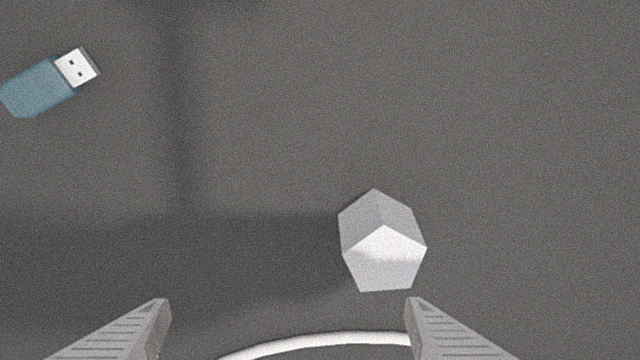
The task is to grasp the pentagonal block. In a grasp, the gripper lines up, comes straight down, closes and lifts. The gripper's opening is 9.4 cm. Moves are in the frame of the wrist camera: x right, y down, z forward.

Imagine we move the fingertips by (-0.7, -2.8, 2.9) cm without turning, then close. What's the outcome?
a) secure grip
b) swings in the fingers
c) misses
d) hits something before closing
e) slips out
d

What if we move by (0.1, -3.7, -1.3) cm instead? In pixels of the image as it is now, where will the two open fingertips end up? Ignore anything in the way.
(160, 220) and (414, 219)

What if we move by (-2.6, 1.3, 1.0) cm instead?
(118, 331) and (339, 330)

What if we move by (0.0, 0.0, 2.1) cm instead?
(186, 294) and (395, 293)

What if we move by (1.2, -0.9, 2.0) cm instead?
(212, 275) and (422, 274)

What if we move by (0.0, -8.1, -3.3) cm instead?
(135, 88) and (424, 89)

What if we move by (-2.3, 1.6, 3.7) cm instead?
(149, 319) and (343, 318)
